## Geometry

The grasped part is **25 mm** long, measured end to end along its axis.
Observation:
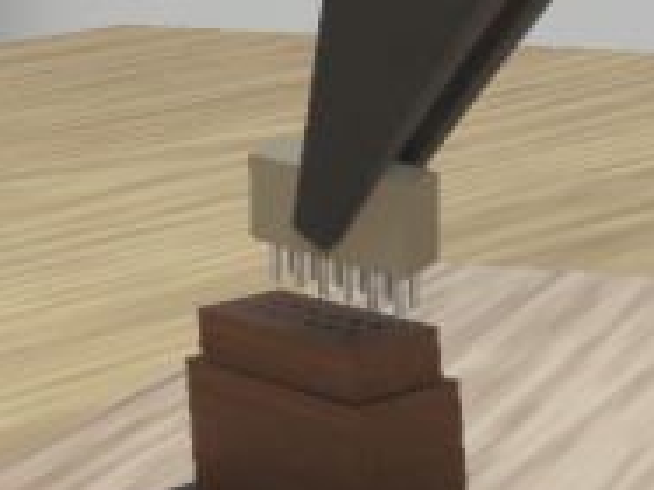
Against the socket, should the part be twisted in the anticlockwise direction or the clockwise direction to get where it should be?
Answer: clockwise

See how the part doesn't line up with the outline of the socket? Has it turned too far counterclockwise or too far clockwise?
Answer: counterclockwise

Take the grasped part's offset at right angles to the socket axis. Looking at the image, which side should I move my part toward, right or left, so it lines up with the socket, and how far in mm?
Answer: Left, 5.6 mm

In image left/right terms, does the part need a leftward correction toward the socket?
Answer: Yes

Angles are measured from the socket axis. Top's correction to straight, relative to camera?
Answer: 10° away from the camera.

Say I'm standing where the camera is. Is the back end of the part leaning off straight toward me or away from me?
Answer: Toward

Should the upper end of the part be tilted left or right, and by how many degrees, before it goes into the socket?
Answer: Left, 3 degrees

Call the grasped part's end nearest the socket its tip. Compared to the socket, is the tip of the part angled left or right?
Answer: Left.

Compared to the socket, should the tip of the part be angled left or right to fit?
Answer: Right.
